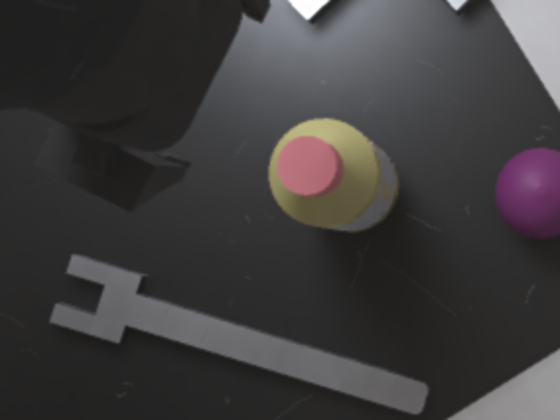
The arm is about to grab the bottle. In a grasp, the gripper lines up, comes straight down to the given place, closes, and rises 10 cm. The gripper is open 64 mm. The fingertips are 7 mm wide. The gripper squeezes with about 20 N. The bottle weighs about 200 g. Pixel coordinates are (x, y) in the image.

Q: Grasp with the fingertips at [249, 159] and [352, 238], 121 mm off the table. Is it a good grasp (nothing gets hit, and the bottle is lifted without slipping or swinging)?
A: No
